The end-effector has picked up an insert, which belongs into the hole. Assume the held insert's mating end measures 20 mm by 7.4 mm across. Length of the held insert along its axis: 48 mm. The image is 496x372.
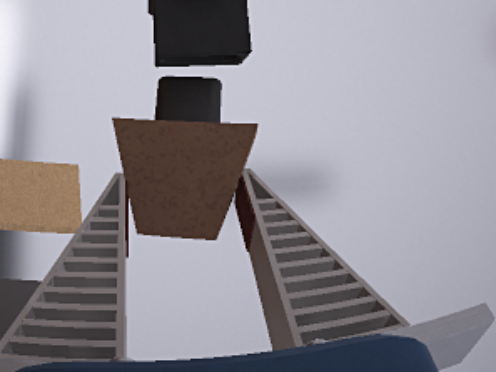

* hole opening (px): (201, 60)
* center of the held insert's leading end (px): (189, 80)
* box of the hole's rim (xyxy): [164, 55, 239, 65]
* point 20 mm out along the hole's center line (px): (205, 128)
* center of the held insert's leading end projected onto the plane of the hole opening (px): (189, 69)
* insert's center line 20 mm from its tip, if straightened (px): (193, 144)
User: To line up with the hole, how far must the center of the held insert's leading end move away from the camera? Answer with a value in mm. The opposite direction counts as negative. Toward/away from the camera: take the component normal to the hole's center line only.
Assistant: -10
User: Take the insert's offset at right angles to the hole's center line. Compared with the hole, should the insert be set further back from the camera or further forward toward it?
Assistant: Further forward
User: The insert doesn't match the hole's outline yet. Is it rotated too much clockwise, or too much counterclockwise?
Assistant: It's rotated too much counterclockwise.
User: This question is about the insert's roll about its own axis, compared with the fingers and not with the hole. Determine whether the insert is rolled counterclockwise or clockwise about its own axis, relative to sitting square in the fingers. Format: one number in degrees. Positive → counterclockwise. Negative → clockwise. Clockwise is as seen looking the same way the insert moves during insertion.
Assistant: 11.3
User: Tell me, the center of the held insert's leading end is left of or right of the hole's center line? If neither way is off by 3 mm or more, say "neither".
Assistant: left
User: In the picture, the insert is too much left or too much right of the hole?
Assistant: Too much left
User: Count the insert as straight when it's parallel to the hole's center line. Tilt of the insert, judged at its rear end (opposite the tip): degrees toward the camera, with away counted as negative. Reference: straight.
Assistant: 7.0°
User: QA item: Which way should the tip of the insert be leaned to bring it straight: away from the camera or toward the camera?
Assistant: The tip should be leaned 7.0° toward the camera.
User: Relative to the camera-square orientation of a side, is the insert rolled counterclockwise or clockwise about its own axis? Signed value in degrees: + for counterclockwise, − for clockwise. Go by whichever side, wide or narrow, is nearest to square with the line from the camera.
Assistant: 6.6
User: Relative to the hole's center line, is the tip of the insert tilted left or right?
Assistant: right
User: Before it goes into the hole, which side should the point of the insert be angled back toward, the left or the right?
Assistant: It should be angled back toward the left.
